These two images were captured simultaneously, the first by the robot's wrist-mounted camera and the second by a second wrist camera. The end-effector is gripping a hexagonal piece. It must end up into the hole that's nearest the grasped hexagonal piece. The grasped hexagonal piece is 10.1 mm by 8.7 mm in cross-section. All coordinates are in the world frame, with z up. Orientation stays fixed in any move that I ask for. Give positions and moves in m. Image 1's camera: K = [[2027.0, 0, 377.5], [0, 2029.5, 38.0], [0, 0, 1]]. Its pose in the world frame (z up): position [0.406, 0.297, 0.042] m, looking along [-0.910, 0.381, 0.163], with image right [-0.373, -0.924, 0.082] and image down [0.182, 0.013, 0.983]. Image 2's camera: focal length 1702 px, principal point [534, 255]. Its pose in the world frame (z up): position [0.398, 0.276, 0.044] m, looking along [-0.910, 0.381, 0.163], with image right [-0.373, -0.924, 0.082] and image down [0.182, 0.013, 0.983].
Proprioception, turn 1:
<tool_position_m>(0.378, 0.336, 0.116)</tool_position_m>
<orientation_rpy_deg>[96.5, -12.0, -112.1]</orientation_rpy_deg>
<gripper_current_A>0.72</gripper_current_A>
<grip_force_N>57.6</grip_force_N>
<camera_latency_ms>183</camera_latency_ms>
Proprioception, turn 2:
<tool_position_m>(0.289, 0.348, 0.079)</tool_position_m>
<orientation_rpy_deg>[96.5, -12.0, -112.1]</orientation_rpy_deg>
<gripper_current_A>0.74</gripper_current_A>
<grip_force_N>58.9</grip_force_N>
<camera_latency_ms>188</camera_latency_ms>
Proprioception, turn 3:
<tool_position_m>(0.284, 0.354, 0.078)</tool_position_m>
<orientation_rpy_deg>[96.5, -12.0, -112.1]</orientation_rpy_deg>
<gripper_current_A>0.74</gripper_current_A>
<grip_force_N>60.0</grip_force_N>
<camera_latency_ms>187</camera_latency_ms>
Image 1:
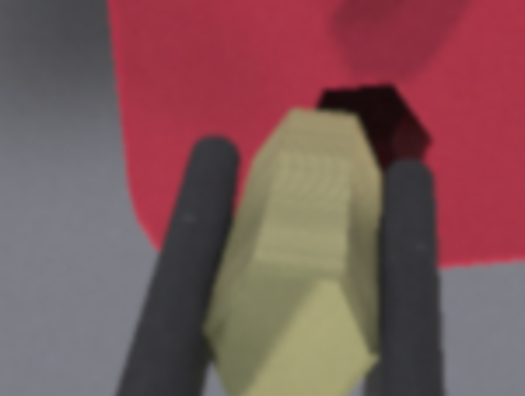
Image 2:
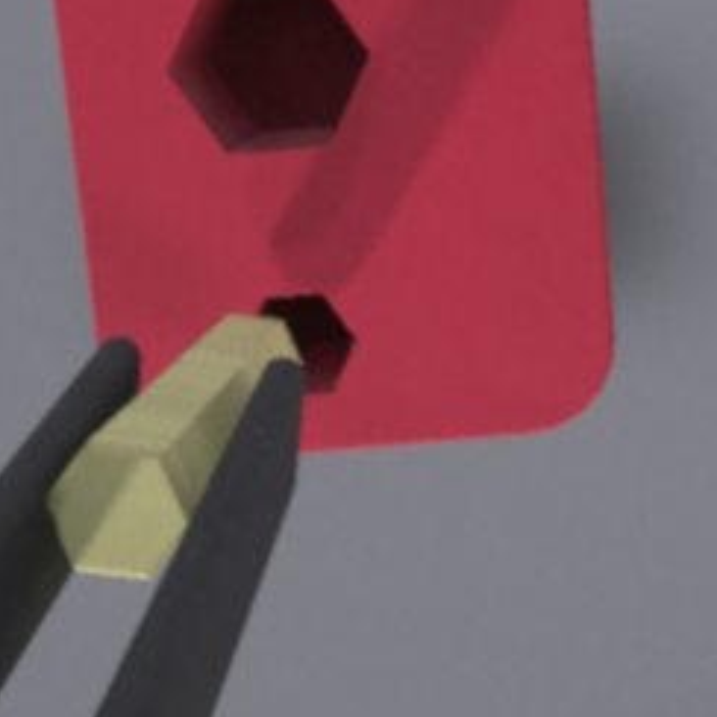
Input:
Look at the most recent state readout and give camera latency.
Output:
187 ms
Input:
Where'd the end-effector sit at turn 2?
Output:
(0.289, 0.348, 0.079)
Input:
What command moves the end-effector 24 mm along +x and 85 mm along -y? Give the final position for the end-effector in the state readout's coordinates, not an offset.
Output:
(0.308, 0.269, 0.078)
